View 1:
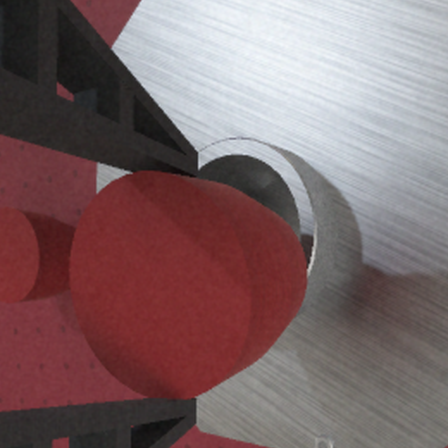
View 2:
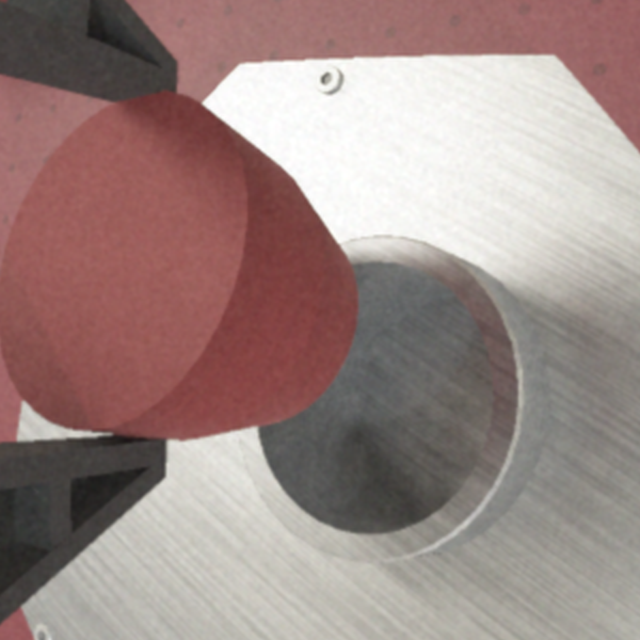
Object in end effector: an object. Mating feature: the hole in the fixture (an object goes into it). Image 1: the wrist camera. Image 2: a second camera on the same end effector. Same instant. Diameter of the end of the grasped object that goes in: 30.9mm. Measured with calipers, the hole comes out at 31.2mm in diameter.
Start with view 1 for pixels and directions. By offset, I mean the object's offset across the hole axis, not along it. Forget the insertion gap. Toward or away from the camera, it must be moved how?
Away from the camera
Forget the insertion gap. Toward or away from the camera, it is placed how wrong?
Too much toward the camera
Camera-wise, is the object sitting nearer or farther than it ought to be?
nearer
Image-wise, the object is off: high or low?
Low
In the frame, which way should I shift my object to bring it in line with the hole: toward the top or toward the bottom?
top
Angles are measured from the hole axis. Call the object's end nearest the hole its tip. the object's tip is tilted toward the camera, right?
no
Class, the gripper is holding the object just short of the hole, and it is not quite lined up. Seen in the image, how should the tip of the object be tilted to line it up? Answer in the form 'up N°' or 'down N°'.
down 6°
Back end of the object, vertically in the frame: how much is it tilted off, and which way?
6°, down
